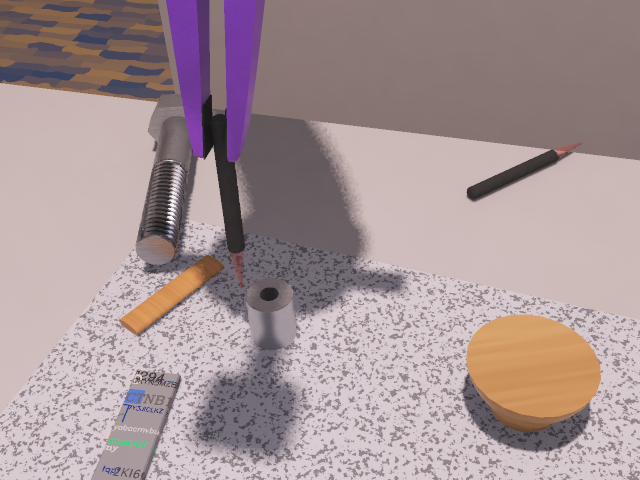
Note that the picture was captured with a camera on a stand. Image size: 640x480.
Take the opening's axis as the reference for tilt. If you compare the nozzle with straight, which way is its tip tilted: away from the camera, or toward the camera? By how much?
Toward the camera, 3 degrees
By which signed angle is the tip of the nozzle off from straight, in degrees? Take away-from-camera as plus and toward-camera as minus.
-3°
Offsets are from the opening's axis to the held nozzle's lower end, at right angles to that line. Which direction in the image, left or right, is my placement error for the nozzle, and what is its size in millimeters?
Left, 11.4 mm
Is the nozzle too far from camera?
Yes
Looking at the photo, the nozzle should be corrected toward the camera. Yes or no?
Yes
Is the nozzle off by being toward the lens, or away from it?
Away from the lens, 4.5 mm.
